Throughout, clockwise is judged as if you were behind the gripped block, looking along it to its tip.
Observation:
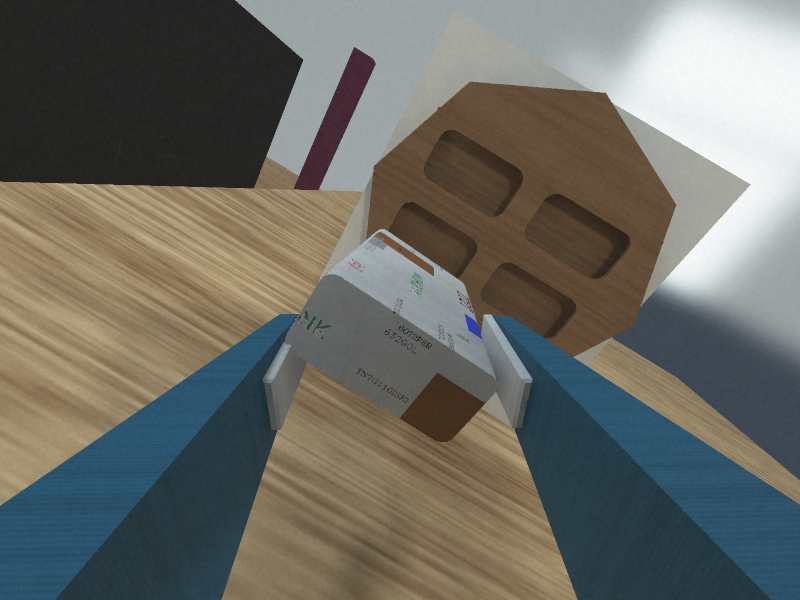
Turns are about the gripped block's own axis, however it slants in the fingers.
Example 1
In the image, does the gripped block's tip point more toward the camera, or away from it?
Away
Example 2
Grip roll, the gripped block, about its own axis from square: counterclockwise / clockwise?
Clockwise
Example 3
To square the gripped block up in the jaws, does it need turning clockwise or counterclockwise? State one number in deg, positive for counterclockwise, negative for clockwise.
32
